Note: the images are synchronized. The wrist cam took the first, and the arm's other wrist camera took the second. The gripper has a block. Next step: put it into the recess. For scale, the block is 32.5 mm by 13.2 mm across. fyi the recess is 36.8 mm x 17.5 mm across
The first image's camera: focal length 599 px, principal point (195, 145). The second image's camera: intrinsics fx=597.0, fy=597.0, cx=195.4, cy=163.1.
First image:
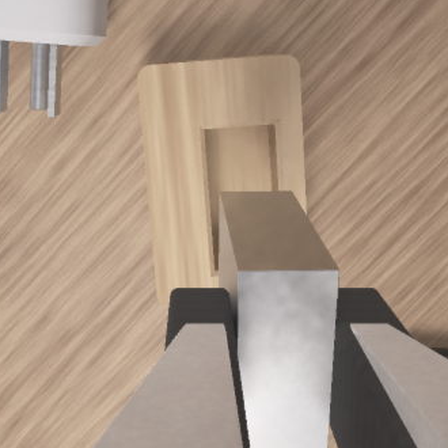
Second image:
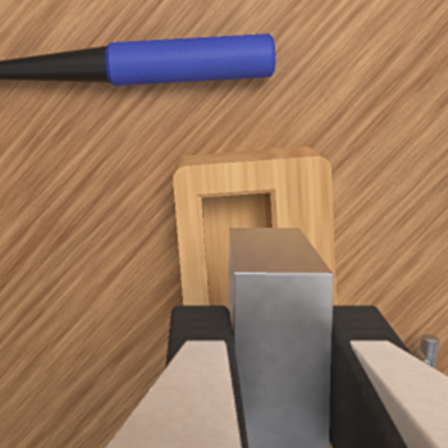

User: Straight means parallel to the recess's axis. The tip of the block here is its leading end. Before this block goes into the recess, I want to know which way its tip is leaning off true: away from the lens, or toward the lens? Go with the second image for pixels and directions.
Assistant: Away from the lens
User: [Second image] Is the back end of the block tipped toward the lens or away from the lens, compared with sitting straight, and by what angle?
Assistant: Toward the lens, 5°
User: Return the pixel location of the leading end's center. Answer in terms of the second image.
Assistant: (263, 312)
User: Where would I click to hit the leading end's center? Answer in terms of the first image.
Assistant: (253, 273)
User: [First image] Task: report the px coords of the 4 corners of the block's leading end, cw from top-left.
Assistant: (219, 191), (291, 190), (285, 349), (217, 350)
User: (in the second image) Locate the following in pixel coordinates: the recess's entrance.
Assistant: (240, 266)
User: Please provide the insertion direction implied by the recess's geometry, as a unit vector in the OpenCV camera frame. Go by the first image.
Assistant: [0.00, -0.16, 0.99]
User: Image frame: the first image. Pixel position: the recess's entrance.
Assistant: (244, 199)
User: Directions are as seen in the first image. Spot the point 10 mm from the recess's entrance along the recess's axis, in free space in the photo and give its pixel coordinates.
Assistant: (248, 210)
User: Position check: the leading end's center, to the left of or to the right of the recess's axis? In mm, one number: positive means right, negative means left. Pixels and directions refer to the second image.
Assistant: +2.4
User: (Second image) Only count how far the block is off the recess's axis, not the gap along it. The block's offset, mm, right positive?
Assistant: 2.4 mm
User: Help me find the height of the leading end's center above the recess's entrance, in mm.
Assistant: 38.3
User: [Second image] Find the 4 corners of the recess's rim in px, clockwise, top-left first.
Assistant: (201, 198), (271, 193), (278, 332), (211, 337)
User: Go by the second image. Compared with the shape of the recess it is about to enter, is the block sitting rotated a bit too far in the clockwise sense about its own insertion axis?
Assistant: Yes
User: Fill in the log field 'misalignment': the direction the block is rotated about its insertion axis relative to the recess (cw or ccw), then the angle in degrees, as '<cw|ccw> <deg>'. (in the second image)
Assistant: cw 4
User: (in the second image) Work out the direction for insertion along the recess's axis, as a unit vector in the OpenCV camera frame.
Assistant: [0.00, -0.16, 0.99]
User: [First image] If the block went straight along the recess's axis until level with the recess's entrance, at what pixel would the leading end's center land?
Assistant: (238, 216)
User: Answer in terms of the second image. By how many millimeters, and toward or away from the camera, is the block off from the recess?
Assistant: 3.7 mm toward the camera.
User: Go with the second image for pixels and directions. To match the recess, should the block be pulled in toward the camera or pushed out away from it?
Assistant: Pushed out
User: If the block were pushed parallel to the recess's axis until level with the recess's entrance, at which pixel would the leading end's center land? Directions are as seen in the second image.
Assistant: (246, 250)
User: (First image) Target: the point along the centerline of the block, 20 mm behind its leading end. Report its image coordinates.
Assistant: (270, 330)
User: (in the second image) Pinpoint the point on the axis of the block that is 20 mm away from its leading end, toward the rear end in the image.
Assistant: (273, 354)
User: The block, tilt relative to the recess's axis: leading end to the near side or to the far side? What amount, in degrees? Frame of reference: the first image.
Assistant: 5° to the near side
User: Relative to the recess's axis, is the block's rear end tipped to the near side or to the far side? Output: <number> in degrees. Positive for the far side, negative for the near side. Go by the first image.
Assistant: +5
